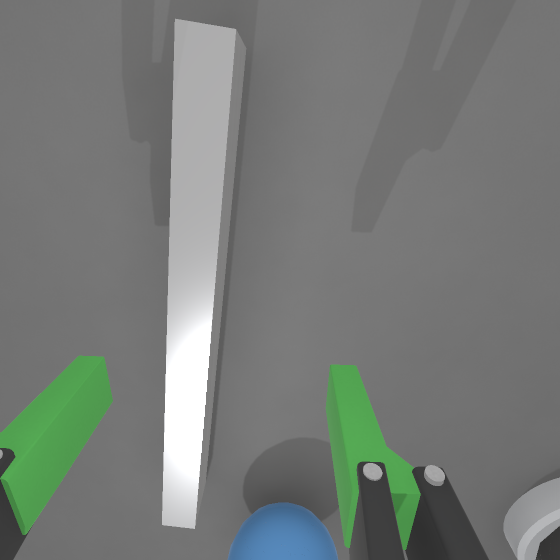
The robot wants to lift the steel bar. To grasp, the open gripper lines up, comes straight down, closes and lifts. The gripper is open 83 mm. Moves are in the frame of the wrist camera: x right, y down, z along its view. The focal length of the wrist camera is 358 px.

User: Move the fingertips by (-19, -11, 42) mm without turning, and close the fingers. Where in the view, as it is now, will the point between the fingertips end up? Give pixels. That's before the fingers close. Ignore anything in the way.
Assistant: (194, 337)

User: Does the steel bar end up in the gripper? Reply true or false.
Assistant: true
